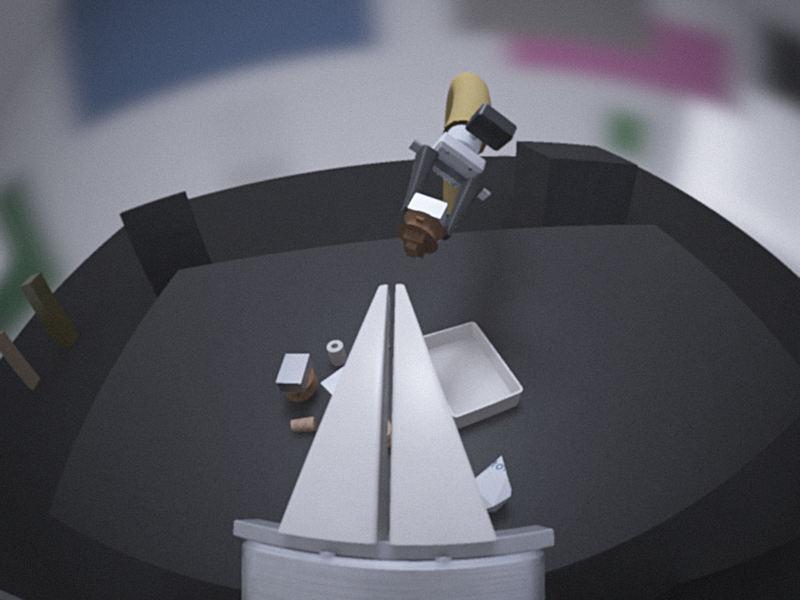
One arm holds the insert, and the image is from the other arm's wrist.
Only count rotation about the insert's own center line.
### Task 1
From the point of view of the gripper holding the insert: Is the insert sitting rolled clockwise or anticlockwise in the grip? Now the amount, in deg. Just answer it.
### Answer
Clockwise, 28°
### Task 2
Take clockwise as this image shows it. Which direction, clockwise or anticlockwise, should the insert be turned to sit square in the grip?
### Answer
Clockwise
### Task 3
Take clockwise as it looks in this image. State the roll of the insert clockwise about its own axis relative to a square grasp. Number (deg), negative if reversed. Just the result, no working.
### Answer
-28
